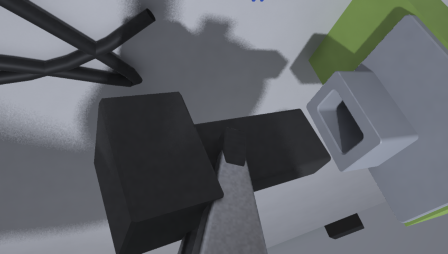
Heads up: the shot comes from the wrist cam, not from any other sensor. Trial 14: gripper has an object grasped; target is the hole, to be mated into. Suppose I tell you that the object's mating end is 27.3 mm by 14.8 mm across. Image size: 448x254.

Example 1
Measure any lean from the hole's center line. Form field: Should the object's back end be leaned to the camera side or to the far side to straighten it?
The back end should be leaned 5° to the far side.
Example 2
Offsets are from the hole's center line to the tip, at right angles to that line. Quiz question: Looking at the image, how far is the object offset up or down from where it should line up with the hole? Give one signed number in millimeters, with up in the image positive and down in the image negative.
-7.5 mm
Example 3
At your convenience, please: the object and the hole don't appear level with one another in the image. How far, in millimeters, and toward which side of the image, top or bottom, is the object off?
Toward the bottom, 7.5 mm
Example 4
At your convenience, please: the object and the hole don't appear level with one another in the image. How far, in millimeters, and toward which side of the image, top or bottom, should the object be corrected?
Toward the top, 7.5 mm
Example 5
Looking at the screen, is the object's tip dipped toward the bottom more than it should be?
No
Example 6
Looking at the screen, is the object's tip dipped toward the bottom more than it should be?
No
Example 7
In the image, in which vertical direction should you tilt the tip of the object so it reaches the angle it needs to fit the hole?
Down
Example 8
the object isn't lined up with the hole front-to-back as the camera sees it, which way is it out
forward, toward the camera
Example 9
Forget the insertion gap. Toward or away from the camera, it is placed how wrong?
Too much toward the camera
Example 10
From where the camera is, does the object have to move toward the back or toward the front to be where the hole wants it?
back
